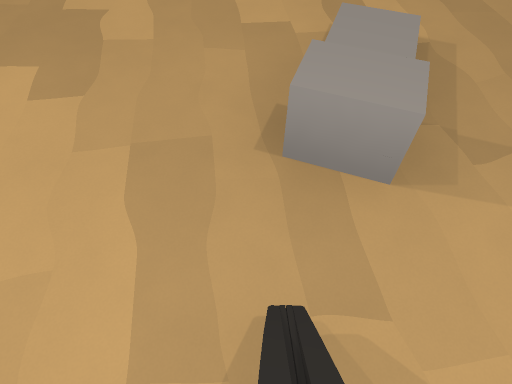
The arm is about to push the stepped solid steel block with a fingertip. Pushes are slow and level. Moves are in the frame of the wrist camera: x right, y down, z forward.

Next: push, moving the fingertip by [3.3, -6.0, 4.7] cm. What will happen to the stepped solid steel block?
It slides along with almost no turn.

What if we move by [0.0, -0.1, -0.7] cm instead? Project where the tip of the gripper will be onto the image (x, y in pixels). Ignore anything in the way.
[287, 315]
